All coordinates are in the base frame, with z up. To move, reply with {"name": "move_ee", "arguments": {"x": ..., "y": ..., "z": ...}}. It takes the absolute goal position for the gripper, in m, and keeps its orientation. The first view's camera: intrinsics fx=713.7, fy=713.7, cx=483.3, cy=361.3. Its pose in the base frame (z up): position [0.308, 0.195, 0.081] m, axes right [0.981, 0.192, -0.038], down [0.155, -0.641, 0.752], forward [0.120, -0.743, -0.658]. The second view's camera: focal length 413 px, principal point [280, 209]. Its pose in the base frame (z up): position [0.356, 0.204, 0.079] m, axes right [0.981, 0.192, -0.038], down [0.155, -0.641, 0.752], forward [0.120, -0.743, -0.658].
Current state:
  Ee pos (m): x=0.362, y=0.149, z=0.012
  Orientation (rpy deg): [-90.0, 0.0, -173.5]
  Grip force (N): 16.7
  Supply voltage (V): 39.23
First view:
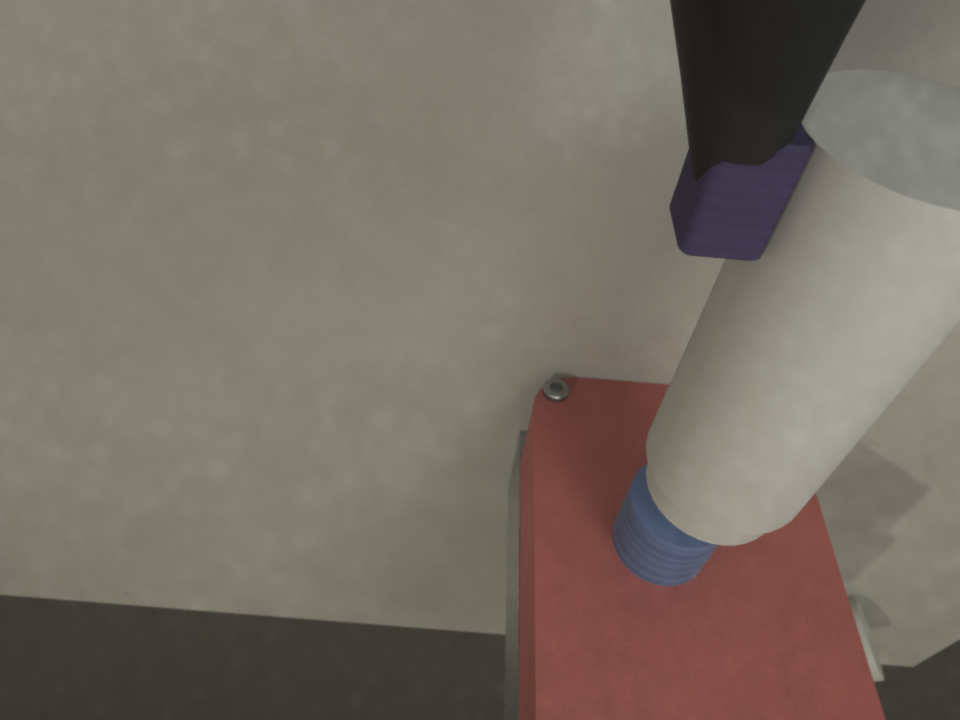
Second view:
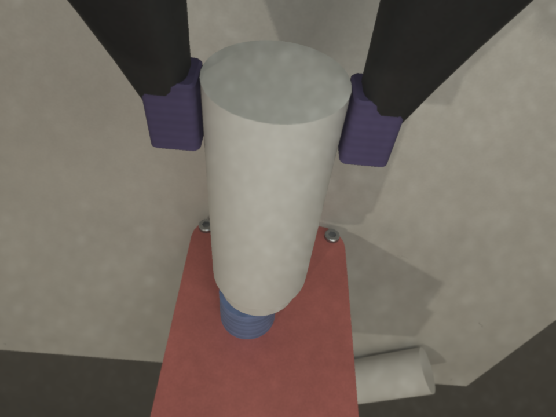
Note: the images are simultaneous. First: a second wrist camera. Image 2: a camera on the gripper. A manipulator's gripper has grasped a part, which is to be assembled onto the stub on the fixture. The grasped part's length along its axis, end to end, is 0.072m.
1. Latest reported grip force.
16.7 N

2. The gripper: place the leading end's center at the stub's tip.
{"name": "move_ee", "arguments": {"x": 0.360, "y": 0.141, "z": 0.011}}
